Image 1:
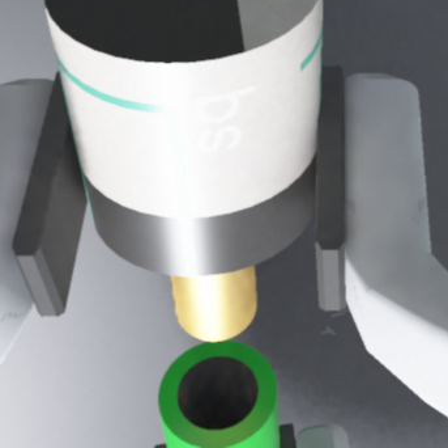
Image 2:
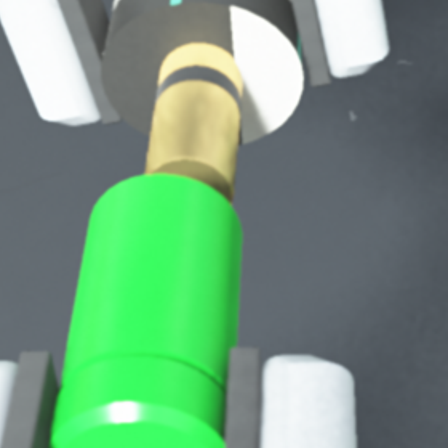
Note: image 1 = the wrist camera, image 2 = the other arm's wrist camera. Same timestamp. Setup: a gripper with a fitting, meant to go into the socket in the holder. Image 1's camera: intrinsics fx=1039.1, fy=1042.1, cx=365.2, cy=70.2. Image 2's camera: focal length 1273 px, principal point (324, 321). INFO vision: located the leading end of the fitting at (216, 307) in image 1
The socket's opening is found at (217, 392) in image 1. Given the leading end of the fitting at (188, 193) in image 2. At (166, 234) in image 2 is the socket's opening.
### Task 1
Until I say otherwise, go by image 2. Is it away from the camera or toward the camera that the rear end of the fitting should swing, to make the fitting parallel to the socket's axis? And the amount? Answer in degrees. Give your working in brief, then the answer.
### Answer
Tip at (188, 193)
30 mm back along its center line: (209, 9)
If it were straight, that would be at (206, 11)
The difference has a component of 2.2 px toward the camera
At about 8.55 px/mm, that's 2.2 / 8.55 = 0.3 mm
Its rear end leans asin(0.3 / 30) = 1° that way, so its tip points away from the camera
So: Away, 1 degree
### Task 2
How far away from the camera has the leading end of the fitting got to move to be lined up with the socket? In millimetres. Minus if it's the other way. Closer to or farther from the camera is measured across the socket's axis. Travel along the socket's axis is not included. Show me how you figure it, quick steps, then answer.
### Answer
Image 2: tip at (188, 193), socket at (166, 234)
Image 1: tip at (216, 307), socket at (217, 392)
Let g be the gap along the axis, d the offset away from image 2's camera, and s the offset to the right in image 2
s ≈ 1.4 mm
In image 2 it looks 3.7 mm out along the axis: 0.65 g - 0.76 d + 0.01 s = 3.7
In image 1 it looks 7.9 mm out along the axis: 0.49 g + 0.86 d + 0.13 s = 7.9
Solving: g = 9.7 mm, d = 3.4 mm
So: -3.4
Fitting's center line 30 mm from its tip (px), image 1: (196, 92)
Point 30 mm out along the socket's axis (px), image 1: (194, 207)
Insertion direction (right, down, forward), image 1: [-0.03, 0.72, 0.70]
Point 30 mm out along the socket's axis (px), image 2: (189, 31)
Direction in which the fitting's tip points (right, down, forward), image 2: [0.00, 0.70, -0.71]
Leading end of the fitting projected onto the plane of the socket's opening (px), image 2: (180, 269)
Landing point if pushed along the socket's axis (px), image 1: (222, 359)
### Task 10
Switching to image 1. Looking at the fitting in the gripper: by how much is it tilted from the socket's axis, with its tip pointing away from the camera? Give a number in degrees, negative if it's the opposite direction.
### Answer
0
